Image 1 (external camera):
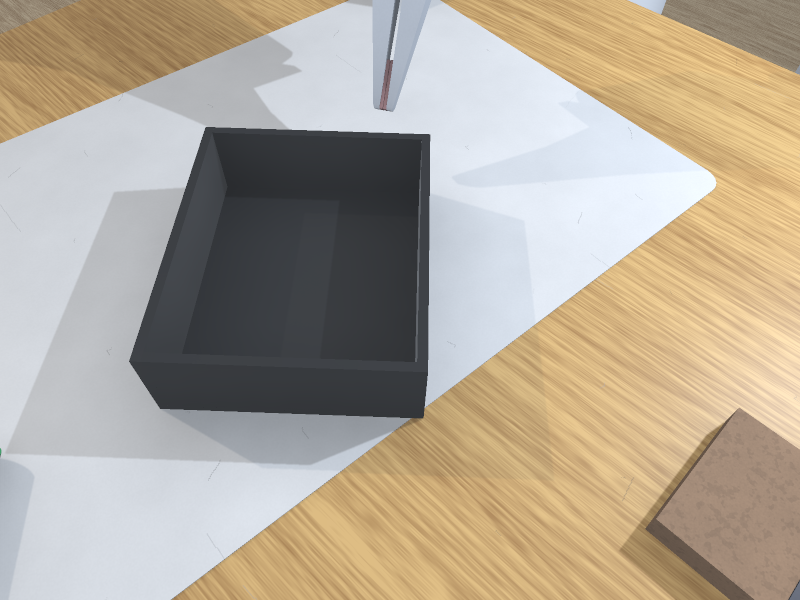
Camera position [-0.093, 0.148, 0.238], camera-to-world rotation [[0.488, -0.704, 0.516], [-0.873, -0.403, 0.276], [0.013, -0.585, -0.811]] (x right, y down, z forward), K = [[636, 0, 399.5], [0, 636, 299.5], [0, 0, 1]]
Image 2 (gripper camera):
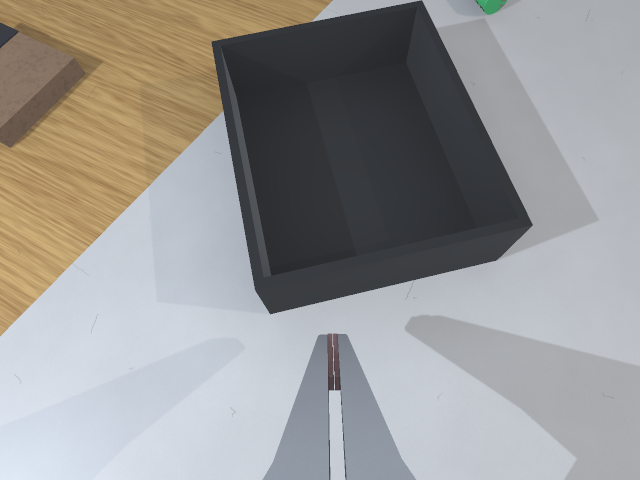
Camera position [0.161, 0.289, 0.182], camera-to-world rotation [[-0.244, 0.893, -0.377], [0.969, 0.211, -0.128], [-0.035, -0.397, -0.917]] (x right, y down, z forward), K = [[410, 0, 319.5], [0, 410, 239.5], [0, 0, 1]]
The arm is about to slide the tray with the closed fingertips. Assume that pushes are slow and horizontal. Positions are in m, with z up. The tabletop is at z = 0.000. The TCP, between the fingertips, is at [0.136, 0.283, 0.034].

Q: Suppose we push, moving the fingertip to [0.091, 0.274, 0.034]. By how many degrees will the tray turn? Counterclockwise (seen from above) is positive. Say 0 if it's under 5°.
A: 0
